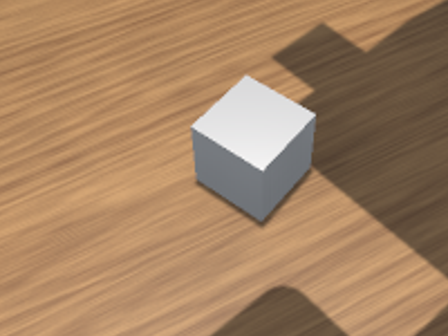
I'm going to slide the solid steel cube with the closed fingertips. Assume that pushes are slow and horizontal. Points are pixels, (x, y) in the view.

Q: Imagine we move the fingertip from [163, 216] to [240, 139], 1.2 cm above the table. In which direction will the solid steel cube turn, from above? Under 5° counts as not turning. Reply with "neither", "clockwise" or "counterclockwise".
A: clockwise
